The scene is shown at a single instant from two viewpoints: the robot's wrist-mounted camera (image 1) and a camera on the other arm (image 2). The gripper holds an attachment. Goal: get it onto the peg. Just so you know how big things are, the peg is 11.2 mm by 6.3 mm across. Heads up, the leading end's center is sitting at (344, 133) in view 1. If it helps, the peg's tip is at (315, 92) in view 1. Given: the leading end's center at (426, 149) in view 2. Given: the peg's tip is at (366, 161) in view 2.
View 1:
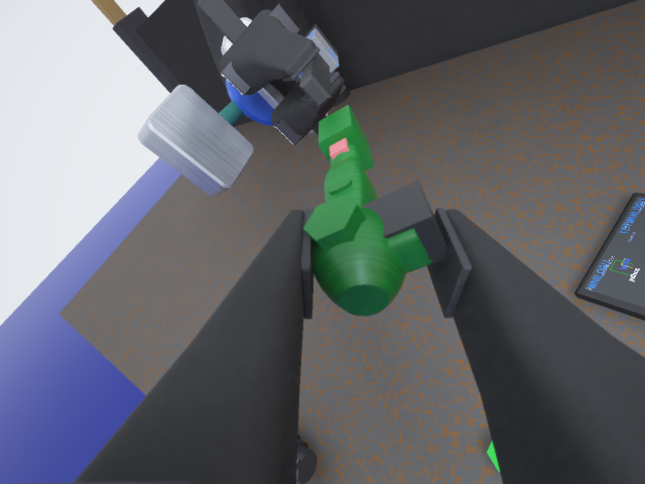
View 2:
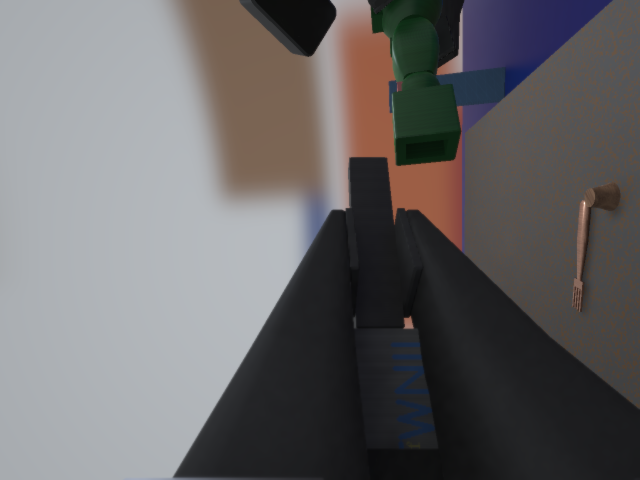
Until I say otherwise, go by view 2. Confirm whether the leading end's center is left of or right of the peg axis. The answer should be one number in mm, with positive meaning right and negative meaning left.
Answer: 18
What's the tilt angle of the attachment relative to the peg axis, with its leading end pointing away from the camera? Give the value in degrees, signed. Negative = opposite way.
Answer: 1
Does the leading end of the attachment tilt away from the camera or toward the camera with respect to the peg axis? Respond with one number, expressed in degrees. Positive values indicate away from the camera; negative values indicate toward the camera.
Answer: 1
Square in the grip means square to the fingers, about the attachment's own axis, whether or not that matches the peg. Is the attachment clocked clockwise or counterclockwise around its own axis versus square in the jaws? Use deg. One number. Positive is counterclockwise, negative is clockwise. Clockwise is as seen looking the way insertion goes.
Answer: 30
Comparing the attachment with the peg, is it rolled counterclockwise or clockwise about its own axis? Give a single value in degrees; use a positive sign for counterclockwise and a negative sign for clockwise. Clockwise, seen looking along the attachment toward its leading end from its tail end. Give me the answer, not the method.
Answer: -12
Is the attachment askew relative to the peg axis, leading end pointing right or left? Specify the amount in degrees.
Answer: Left, 2°
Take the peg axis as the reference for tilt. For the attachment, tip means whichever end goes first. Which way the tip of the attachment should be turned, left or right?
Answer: It should be turned to the right.
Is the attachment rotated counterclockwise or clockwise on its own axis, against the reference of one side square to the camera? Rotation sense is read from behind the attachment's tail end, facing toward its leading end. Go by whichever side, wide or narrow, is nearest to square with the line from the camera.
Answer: Counterclockwise
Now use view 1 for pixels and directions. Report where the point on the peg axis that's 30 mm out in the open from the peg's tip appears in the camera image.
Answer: (313, 121)
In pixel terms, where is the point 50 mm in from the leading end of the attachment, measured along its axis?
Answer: (352, 207)
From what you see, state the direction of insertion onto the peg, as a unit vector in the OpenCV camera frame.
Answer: [-0.01, -0.65, 0.76]
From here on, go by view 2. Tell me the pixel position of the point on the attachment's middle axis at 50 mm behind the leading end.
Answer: (413, 42)
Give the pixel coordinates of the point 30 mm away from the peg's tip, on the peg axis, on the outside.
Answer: (361, 92)
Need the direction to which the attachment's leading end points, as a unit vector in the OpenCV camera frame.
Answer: [-0.03, 0.91, -0.42]
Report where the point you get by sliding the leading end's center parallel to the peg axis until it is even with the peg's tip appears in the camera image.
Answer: (427, 159)
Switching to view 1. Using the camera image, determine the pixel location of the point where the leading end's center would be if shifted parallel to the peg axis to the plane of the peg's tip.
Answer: (343, 129)
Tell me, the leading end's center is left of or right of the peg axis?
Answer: Right
